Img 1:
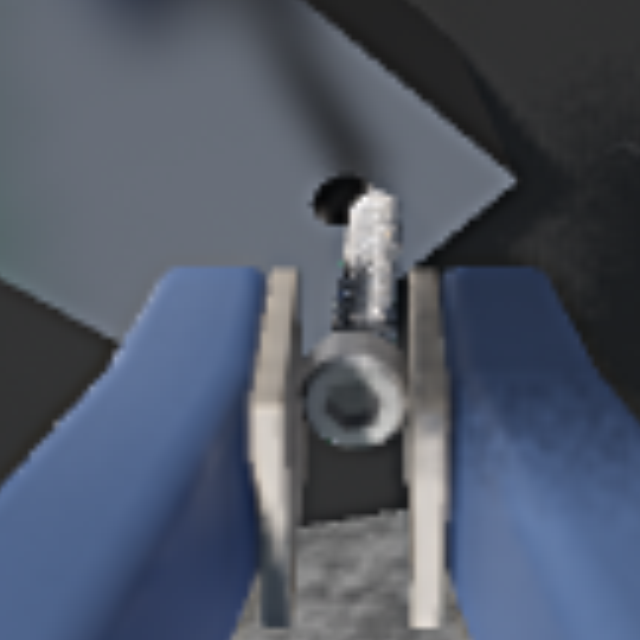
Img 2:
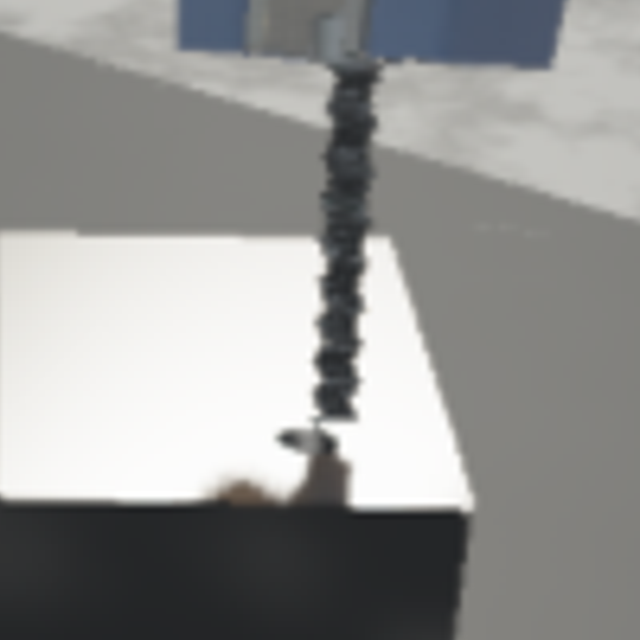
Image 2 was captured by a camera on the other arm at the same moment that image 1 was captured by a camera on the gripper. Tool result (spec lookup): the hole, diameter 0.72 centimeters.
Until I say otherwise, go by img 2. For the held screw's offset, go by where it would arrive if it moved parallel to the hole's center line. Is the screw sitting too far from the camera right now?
No
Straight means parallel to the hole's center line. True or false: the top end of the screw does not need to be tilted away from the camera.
True
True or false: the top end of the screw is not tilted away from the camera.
False
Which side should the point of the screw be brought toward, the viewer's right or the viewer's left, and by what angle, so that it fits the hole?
The viewer's left, 2°
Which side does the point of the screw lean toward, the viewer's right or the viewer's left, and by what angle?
The viewer's right, 2°
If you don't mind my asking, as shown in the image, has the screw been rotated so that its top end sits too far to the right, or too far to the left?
Its top end sits 2° too far to the left.
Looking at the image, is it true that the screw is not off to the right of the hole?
No
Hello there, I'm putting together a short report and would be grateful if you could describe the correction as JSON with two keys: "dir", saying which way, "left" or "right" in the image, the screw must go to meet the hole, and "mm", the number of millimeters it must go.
{"dir": "left", "mm": 2.5}
